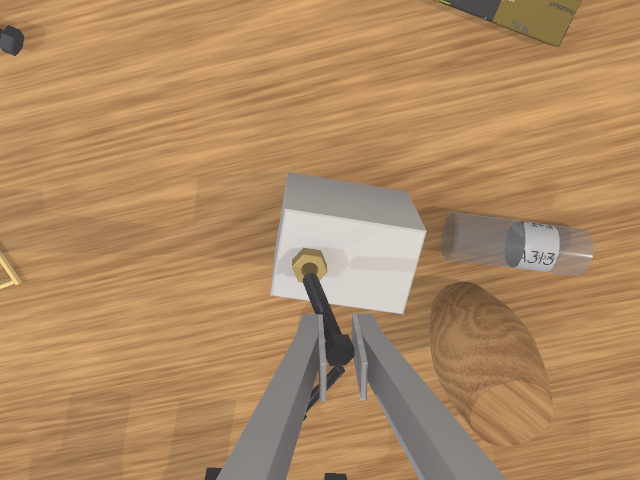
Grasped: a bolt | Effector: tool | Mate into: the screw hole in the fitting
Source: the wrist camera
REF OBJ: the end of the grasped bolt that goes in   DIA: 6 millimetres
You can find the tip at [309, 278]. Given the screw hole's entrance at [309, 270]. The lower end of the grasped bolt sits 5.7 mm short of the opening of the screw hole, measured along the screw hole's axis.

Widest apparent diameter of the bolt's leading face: 15 px
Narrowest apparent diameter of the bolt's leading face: 12 px
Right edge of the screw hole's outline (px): [318, 269]
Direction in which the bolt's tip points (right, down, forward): [-0.25, -0.53, 0.81]
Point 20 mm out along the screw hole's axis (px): [310, 296]
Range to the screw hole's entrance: 21.8 cm
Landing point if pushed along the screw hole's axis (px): [309, 271]
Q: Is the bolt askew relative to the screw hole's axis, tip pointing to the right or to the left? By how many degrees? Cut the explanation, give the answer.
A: Left, 13.0°
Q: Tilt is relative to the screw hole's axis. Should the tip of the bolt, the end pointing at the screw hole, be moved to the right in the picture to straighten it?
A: Yes
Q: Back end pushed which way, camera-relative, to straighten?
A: Toward the camera.
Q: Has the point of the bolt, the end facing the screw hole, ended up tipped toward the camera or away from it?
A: Toward the camera
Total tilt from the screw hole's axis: 15.8°
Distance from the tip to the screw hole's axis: 0.7 mm
